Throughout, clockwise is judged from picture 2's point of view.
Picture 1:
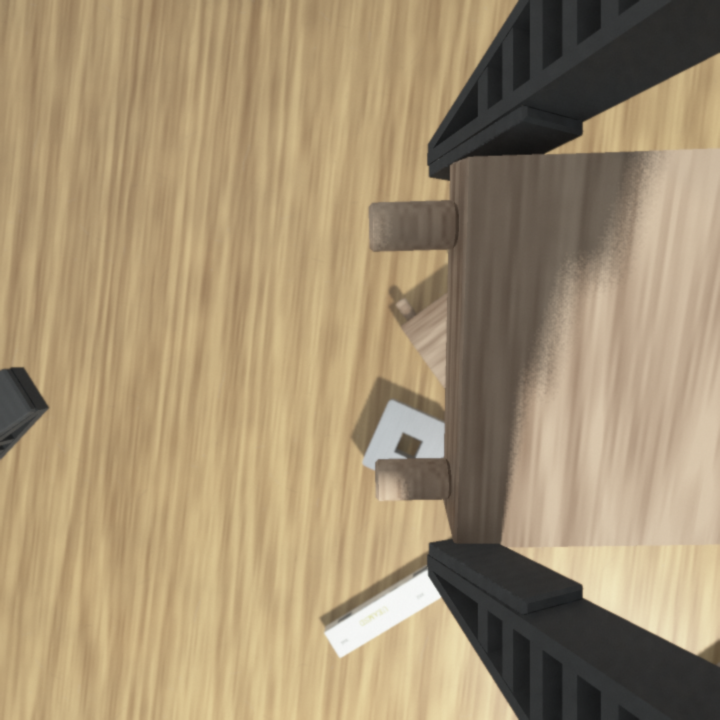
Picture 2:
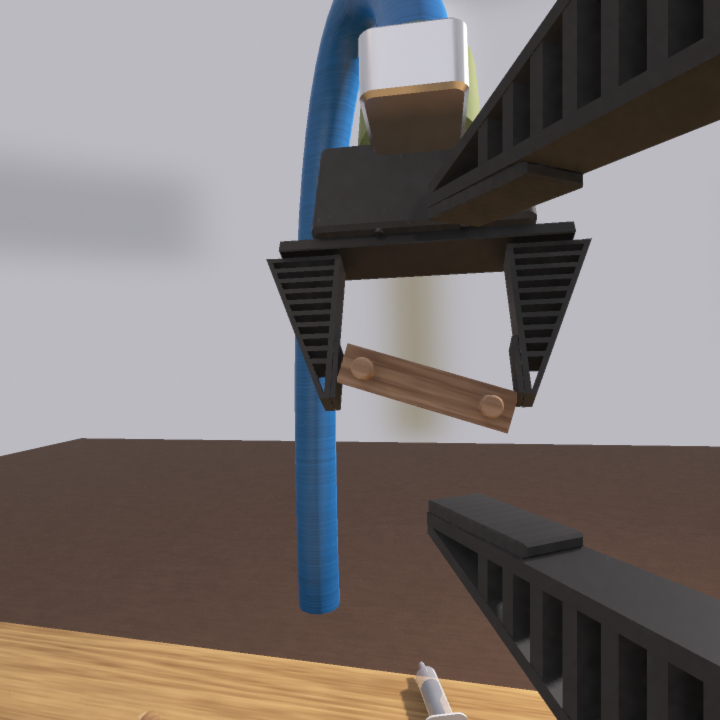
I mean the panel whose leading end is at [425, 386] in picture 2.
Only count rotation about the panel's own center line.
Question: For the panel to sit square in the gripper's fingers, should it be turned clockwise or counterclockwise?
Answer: Counterclockwise
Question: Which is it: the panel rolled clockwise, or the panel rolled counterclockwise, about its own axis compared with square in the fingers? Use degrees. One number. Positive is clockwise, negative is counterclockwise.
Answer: 18
